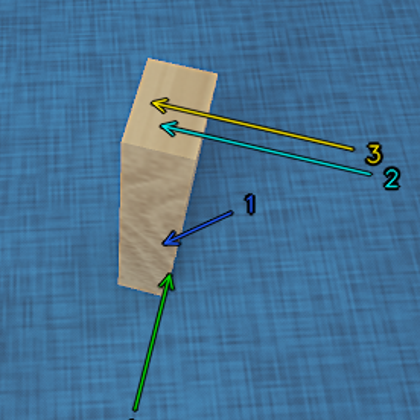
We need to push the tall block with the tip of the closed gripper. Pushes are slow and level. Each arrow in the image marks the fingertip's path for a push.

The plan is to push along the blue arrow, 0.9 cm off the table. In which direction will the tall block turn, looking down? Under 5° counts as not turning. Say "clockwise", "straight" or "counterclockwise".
counterclockwise
